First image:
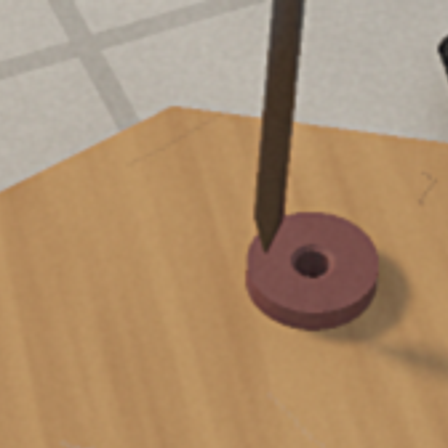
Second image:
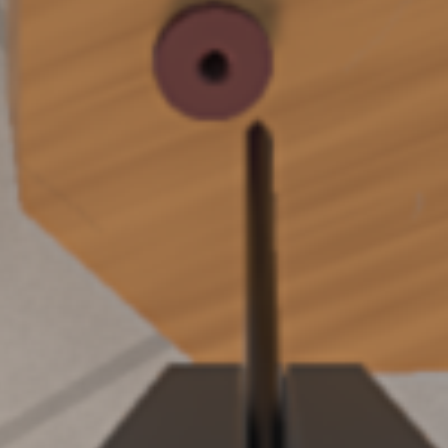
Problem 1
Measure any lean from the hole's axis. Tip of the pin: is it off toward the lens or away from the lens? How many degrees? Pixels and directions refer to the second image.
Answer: Away from the lens, 3°
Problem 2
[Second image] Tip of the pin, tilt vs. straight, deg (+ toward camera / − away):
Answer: -3°
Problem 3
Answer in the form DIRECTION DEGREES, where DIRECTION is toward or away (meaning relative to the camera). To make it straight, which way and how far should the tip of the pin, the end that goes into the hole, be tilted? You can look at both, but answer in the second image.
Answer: toward 3
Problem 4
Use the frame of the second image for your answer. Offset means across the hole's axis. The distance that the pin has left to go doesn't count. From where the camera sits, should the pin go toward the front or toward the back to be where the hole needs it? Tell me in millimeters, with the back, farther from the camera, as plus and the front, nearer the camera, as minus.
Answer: -4.7 mm
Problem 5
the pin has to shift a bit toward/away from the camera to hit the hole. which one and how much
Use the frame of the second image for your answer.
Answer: toward, 4.7 mm
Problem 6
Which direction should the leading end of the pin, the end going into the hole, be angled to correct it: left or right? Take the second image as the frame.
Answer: left
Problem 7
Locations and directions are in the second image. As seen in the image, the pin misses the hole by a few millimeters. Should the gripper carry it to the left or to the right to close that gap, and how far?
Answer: To the left, 1.9 mm
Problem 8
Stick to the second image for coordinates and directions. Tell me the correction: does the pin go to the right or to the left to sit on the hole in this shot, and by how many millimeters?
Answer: To the left, 1.9 millimeters
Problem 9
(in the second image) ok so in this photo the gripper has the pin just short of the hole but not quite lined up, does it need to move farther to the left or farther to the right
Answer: farther to the left
